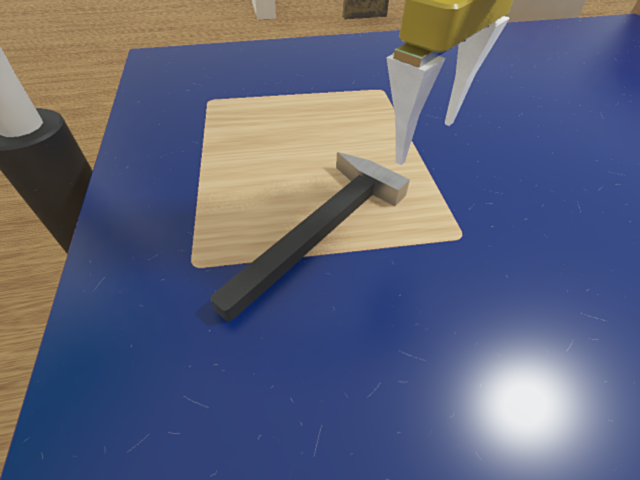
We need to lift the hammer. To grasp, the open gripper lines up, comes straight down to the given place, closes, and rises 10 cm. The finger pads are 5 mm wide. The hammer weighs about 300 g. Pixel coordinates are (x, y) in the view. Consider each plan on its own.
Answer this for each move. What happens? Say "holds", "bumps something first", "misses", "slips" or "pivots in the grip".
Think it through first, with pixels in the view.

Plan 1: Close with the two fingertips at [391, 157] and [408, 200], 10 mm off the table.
Way in: clear.
The fingers overlap it by 12 mm from their tips.
They meet a corner or a slope.
That's too steep for friction to hold.
Answer: slips

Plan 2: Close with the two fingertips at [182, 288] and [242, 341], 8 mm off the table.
Way in: clear.
Between the pads: nothing. They close 3 mm to the side of it.
Answer: misses

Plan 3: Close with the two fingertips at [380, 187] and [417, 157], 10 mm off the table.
Way in: a finger hits the hammer at [380, 177].
Answer: bumps something first

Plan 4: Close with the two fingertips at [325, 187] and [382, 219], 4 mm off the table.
Way in: clear.
The fingers overlap it by 13 mm from their tips.
Width at the pads: 19 mm
Once gripped, the pads press on it head-on.
Weight: about 300 g
Center of mass: [366, 185], 24 mm horizontally from the middle of where it's gripped
The pads can hold that.
Answer: holds

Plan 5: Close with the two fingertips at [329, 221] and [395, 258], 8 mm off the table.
Way in: a finger hits the hammer at [328, 216].
Answer: bumps something first

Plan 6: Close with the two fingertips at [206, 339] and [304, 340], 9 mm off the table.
Way in: clear.
Between the pads: nothing. They close 17 mm to the side of it.
Answer: misses
